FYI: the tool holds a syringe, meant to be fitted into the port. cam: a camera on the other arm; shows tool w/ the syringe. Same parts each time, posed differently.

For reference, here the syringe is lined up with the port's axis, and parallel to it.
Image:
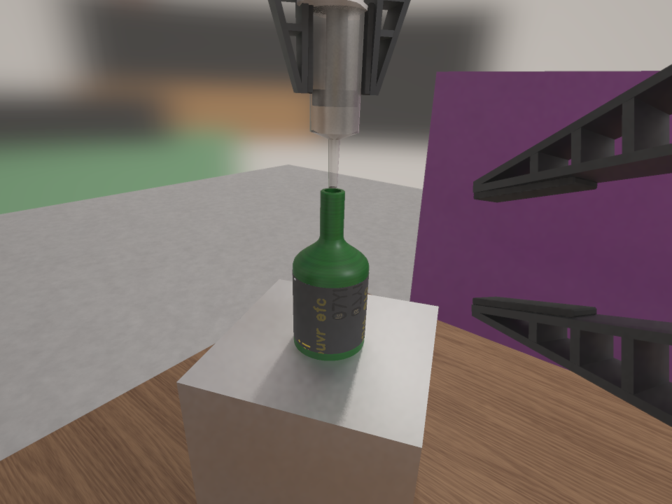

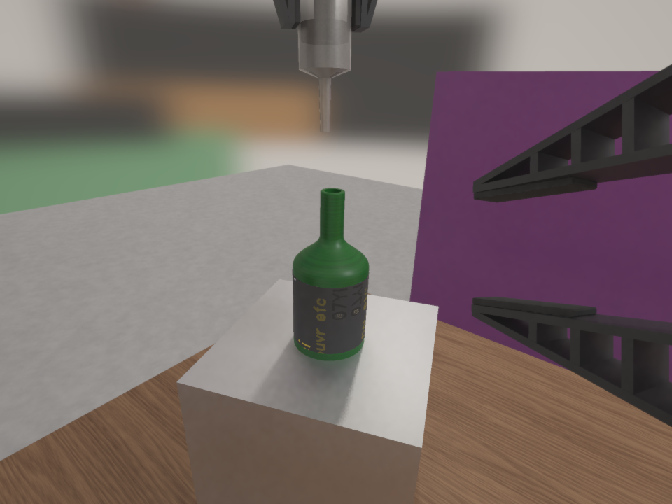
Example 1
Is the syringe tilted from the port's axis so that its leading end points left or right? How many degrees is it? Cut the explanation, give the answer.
right, 1°
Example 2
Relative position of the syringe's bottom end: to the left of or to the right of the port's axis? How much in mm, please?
left, 4 mm
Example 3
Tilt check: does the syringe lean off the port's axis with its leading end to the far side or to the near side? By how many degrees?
near side, 2°
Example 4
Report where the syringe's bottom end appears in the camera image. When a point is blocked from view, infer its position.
[325, 131]

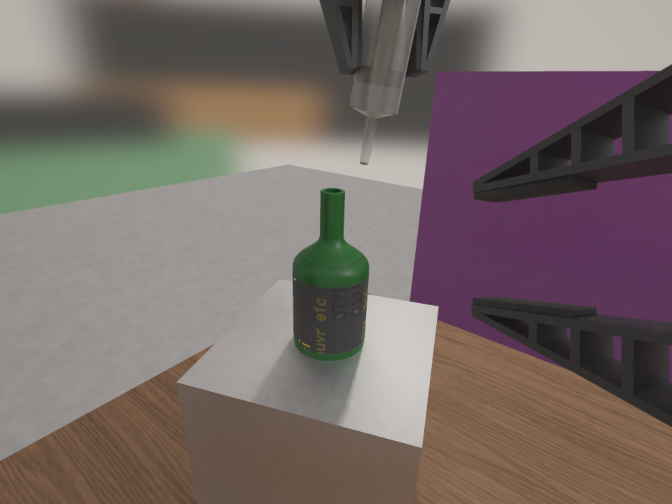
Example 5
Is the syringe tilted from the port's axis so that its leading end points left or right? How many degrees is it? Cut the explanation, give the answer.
left, 7°
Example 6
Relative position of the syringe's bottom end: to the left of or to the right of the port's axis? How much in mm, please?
right, 13 mm
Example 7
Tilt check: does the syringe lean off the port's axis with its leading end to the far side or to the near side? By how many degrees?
far side, 5°
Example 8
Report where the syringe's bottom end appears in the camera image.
[363, 163]
